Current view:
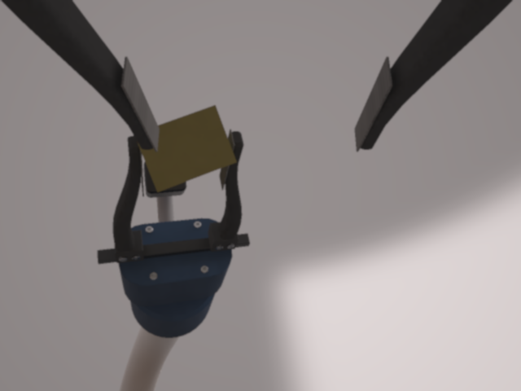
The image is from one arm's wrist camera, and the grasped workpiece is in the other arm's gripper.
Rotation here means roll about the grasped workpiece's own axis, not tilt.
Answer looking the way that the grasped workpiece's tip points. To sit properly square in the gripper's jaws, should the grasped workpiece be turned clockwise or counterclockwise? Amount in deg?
17 degrees counterclockwise
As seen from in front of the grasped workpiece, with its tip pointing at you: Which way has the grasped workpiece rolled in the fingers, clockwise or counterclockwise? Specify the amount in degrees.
17 degrees counterclockwise
